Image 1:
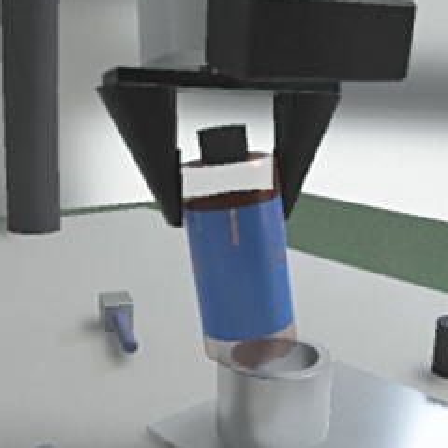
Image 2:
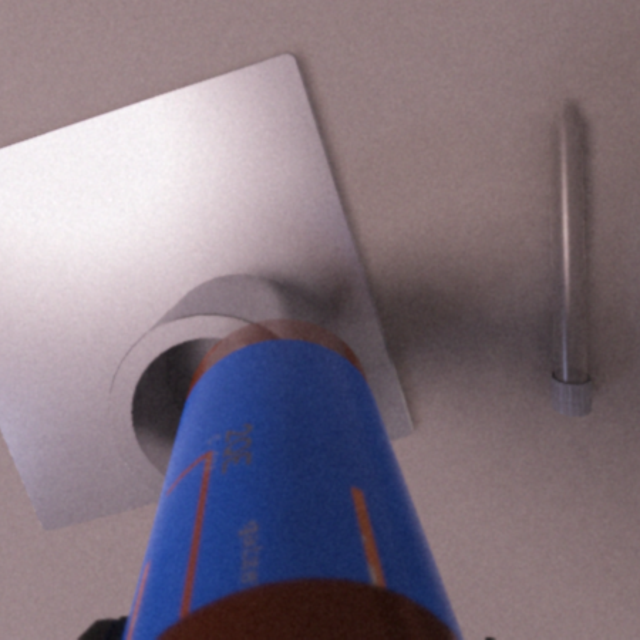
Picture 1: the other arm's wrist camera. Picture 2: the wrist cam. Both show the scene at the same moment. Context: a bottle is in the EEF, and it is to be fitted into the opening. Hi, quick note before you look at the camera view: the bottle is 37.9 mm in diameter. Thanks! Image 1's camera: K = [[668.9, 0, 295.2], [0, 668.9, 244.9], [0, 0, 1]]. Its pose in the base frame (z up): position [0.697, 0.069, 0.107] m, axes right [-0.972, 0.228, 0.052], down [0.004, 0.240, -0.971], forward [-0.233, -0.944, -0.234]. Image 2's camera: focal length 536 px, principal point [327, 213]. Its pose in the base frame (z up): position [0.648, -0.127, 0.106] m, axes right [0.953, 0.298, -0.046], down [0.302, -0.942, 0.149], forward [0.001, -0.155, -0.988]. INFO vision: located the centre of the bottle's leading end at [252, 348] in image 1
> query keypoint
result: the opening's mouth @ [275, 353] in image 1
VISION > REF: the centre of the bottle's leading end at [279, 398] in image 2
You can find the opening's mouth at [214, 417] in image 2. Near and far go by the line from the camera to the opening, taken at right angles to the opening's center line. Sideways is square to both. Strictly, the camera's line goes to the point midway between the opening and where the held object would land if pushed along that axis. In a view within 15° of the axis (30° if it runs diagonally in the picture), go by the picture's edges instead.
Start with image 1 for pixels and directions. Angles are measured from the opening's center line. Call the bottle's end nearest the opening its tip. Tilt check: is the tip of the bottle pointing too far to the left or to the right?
right
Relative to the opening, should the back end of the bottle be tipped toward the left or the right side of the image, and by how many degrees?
Toward the right side, 9 degrees
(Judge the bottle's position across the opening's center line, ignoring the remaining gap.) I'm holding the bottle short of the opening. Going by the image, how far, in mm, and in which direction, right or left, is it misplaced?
9.9 mm, left
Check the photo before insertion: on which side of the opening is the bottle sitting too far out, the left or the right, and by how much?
The left, 9.9 mm
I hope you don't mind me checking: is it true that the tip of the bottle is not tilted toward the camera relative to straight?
Yes
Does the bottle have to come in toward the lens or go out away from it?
out
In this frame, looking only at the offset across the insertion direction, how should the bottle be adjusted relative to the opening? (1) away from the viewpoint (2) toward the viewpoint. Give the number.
1
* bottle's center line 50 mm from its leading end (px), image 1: [235, 232]
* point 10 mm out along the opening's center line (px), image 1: [276, 332]
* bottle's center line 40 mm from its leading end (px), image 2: [287, 550]
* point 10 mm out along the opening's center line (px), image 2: [202, 442]
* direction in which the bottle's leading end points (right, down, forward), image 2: [-0.11, -0.20, 0.97]
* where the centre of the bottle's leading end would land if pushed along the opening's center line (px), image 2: [285, 379]
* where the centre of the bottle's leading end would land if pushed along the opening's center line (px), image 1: [251, 368]
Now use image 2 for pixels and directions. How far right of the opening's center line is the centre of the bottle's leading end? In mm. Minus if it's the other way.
12.1
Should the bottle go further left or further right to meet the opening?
left
